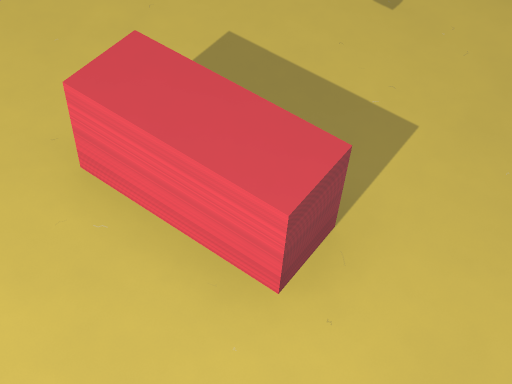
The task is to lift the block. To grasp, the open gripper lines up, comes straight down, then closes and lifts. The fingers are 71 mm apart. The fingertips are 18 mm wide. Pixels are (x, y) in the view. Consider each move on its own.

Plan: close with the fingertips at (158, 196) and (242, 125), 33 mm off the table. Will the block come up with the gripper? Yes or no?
Yes

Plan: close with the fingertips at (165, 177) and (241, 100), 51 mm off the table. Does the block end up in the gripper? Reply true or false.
true

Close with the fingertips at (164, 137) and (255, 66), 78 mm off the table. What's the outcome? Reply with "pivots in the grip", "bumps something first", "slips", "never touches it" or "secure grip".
never touches it
